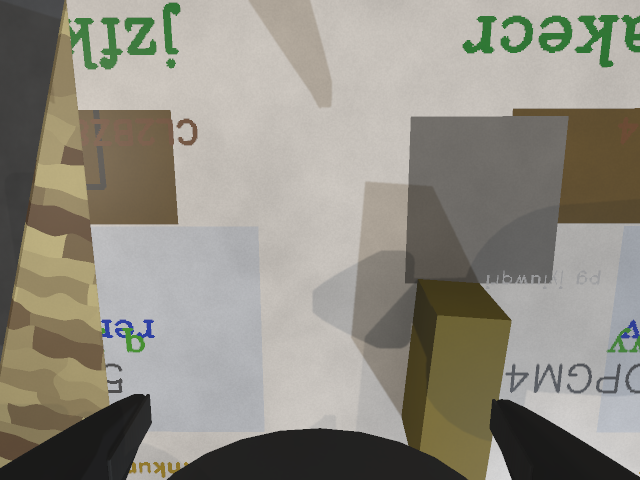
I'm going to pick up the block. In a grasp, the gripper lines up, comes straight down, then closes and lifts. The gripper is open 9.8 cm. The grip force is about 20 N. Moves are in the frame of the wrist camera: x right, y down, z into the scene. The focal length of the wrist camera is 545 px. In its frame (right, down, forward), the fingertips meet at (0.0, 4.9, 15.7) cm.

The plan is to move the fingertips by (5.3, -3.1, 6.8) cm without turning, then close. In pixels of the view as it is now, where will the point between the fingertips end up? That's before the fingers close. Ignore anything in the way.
(448, 284)

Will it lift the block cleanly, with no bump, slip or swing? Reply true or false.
true

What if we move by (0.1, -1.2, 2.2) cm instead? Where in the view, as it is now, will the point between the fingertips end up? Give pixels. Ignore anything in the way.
(322, 353)

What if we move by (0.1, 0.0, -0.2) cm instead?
(325, 413)
